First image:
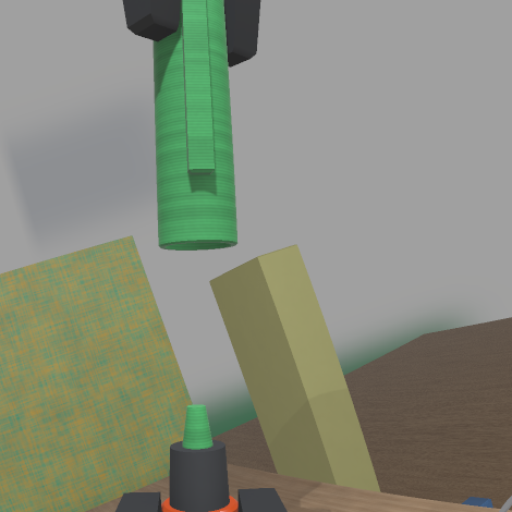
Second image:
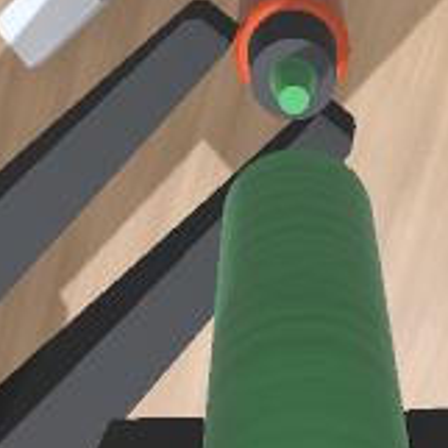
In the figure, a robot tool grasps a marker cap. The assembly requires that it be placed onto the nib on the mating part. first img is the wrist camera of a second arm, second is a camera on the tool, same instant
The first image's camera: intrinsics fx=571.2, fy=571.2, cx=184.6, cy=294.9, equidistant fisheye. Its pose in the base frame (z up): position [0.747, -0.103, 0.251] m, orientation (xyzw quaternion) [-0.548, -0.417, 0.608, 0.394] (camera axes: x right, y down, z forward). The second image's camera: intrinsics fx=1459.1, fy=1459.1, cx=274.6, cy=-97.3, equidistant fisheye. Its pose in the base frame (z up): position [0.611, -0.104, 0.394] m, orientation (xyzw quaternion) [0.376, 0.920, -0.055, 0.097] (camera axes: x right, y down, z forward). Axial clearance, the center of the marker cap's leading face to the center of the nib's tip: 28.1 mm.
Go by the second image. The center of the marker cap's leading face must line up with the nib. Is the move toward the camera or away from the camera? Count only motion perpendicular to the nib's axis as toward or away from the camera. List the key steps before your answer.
The second image: leading end at [297, 216], nib at [293, 99]
The first image: leading end at [198, 246], nib at [196, 406]
Let g be the gap along the axis, d the offset away from the second image's camera, and s the offset to the right in the second image
s ≈ 0.0 mm
In the second image it looks 10.9 mm out along the axis: 0.32 g + 0.95 d = 10.9
In the first image it looks 27.4 mm out along the axis: 0.99 g - 0.13 d + 0.11 s = 27.4
Solving: g = 27.9 mm, d = 2.1 mm
Final answer: toward

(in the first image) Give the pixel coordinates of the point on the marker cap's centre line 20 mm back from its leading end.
[193, 136]

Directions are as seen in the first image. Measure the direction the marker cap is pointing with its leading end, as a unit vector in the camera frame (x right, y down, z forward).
[0.04, 1.00, -0.02]

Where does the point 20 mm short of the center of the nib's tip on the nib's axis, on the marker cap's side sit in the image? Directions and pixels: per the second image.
[296, 165]

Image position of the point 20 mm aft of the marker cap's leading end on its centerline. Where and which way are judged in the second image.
[301, 314]

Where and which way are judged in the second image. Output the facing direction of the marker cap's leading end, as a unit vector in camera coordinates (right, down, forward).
[0.00, -0.19, 0.98]

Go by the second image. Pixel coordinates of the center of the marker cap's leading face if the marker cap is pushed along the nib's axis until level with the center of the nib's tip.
[294, 116]

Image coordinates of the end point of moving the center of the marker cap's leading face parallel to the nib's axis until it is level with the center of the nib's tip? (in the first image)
[203, 407]

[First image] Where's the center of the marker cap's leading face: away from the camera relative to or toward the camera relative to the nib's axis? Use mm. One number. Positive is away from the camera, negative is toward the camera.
-1.5

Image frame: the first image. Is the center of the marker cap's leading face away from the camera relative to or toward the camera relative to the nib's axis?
toward

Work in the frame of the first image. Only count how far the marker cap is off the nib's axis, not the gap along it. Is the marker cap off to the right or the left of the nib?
It's off to the right.

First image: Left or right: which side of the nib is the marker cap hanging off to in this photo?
right
